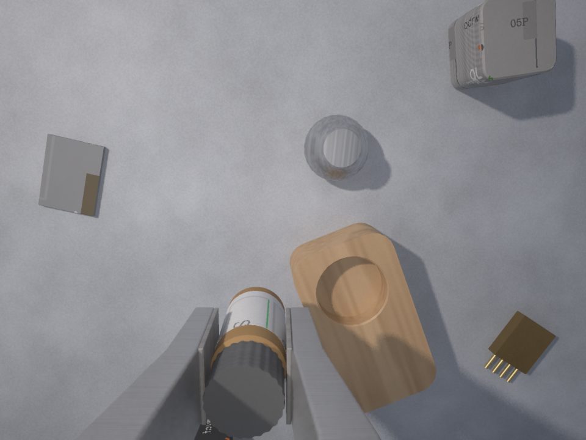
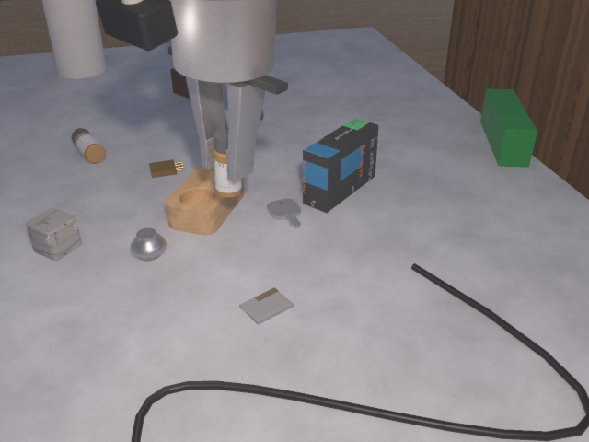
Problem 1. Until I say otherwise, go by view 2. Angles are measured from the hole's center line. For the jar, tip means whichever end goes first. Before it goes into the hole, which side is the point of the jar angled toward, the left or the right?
It's angled toward the left.

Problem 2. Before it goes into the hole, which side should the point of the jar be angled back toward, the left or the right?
It should be angled back toward the right.

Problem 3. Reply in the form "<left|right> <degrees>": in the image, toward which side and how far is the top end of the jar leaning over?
right 2

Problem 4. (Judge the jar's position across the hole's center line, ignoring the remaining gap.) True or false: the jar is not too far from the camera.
True

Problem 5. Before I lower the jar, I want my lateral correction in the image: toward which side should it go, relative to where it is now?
The left.

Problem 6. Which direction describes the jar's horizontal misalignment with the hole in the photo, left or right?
Right

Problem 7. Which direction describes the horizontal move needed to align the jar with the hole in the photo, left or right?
Left
